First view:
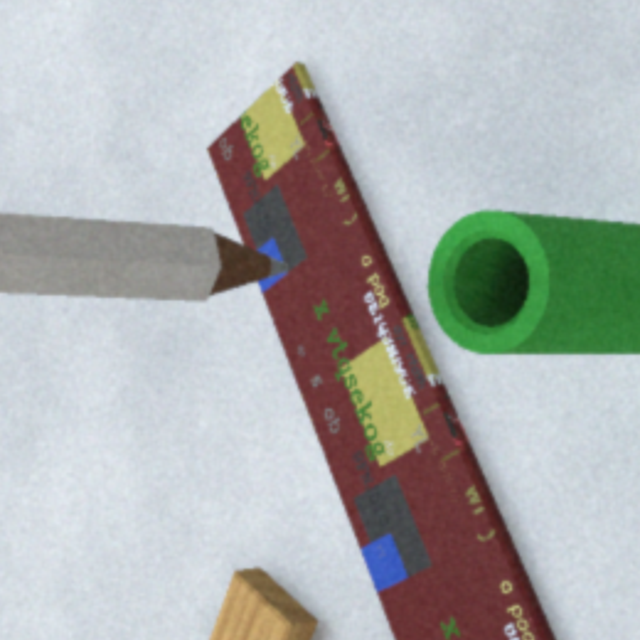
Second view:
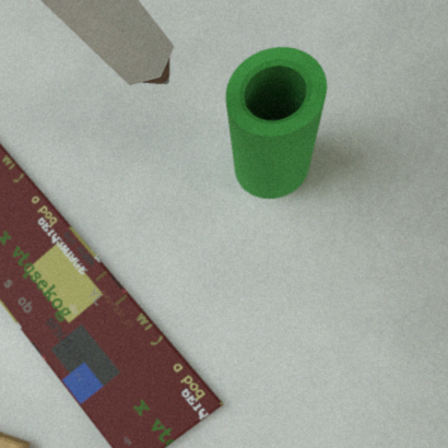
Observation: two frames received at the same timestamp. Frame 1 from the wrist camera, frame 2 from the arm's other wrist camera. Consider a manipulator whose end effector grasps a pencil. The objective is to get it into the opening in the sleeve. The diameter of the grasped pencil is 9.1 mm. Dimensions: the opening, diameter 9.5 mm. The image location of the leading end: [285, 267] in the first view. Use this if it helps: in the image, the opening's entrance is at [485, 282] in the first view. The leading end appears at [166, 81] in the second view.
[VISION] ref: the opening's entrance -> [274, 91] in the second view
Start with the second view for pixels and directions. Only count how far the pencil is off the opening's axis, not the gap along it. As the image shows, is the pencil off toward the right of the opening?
No

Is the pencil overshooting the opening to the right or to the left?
left

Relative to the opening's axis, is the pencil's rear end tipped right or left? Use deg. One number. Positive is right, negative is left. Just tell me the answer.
-10

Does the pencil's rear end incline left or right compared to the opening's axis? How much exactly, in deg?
Left, 10°

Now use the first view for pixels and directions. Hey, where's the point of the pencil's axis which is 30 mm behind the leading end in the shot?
[38, 254]

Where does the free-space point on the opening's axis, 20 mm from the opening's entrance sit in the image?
[355, 276]

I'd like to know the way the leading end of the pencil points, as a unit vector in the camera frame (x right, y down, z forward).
[0.92, 0.05, 0.40]

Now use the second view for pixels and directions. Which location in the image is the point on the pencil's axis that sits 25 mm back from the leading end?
[106, 15]

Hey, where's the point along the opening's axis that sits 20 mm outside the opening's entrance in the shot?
[277, 38]

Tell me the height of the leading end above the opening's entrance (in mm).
13.7 mm

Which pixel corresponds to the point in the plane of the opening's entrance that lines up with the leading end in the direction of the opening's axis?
[176, 111]

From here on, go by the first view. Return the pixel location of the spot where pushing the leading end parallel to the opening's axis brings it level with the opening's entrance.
[371, 272]

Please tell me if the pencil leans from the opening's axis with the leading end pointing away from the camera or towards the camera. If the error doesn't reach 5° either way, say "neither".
Towards

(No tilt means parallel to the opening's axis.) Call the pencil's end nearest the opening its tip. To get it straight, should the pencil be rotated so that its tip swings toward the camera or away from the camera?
Away from the camera

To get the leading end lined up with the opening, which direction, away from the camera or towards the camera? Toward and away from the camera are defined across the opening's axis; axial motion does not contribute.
Towards

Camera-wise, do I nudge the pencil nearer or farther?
nearer
